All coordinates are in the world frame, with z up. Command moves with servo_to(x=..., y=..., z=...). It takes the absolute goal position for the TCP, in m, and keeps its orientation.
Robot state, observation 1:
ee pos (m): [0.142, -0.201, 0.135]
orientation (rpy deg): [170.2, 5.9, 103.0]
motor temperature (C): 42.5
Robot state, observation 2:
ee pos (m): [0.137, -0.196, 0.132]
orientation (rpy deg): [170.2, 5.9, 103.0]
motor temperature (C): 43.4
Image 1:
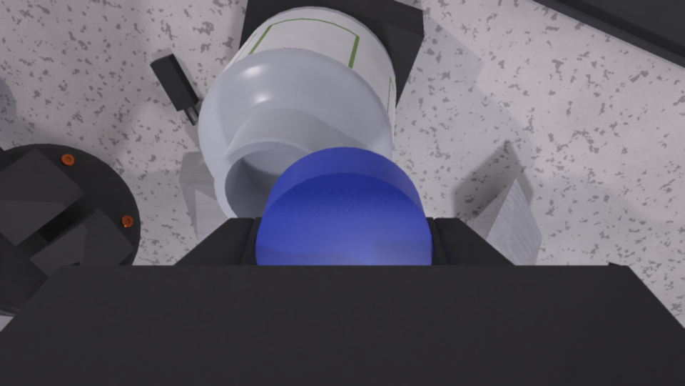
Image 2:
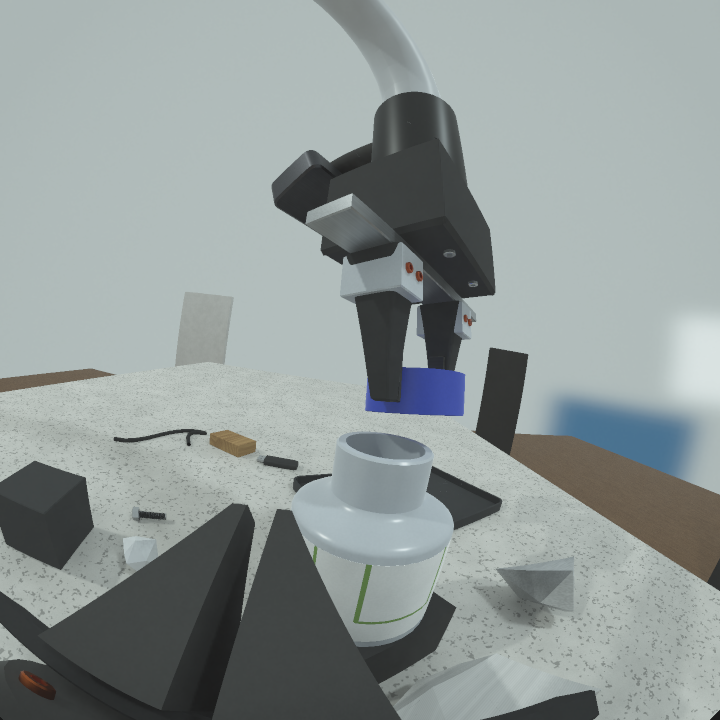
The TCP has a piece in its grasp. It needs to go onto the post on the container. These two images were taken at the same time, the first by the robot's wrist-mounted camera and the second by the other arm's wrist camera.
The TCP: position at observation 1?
[0.142, -0.201, 0.135]
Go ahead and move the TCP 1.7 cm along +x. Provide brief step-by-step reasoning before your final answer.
Now at [0.137, -0.196, 0.132]
Move by [0.017, 0.000, 0.000]
x: 0.137 + 0.017 = 0.154
y: -0.196 + 0.000 = -0.196
z: 0.132 + 0.000 = 0.132
Final answer: servo_to(x=0.154, y=-0.196, z=0.132)
